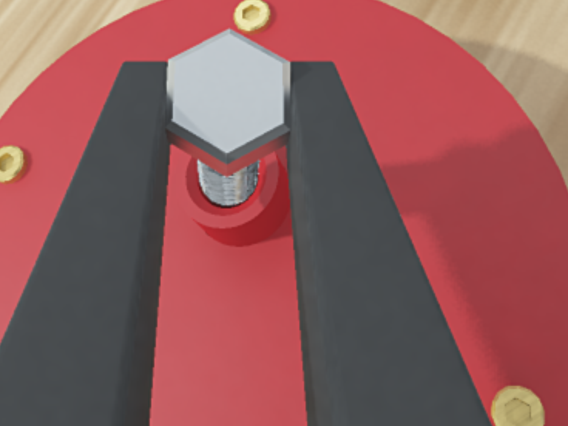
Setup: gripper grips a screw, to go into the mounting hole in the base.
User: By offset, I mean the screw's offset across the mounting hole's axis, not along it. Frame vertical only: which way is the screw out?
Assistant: Toward the bottom
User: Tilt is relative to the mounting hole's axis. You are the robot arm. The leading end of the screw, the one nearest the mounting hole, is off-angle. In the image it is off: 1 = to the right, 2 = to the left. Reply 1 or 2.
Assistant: 2
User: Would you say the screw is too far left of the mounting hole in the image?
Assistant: No
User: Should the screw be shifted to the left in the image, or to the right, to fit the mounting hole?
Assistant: It should be shifted to the left.
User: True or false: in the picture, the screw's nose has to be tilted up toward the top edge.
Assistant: False
